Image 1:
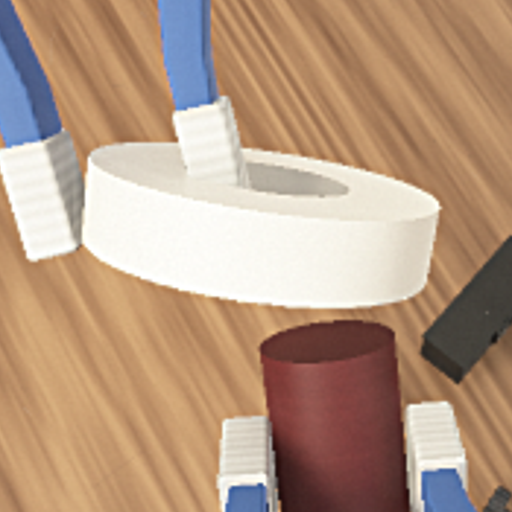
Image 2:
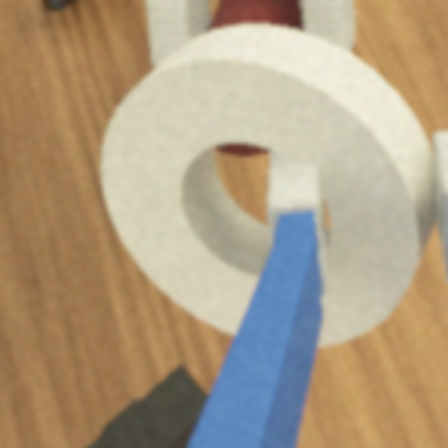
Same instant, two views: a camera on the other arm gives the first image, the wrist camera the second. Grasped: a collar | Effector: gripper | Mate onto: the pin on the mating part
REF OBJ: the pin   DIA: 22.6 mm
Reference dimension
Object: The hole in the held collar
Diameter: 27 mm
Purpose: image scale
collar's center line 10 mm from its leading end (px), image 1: (265, 196)
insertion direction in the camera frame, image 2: [0.04, -0.45, 0.89]
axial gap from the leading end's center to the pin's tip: 14.6 mm
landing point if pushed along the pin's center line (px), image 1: (268, 338)
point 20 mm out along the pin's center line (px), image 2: (219, 165)

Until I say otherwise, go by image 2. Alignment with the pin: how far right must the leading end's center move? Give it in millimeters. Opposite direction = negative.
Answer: -10.9

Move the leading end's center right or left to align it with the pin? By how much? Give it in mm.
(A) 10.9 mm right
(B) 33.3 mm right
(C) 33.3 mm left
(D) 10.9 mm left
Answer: D

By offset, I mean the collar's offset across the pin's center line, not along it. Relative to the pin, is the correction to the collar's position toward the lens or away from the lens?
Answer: Toward the lens

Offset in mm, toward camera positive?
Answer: -1.3 mm
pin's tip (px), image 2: (239, 105)
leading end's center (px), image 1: (257, 254)

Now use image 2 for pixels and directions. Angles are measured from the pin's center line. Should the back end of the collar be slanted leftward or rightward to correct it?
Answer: It should be slanted rightward.

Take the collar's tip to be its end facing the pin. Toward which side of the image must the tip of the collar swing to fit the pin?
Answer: Left
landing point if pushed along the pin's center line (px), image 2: (294, 127)
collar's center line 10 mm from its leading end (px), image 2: (261, 202)
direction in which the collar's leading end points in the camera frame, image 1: [-0.16, 0.95, 0.28]
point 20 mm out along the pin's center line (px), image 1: (314, 222)
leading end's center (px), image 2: (284, 170)
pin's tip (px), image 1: (327, 340)

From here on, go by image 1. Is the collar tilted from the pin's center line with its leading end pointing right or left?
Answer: left

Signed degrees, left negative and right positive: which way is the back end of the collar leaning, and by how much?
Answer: +14.3°
